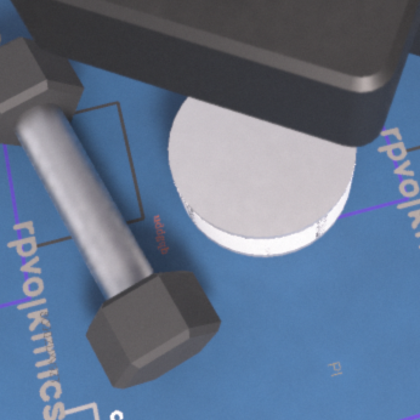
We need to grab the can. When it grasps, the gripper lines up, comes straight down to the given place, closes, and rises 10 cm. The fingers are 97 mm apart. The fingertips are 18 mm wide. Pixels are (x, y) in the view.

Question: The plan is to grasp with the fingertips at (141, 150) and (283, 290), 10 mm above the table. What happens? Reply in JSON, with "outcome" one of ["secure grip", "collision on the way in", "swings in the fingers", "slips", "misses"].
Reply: {"outcome": "slips"}
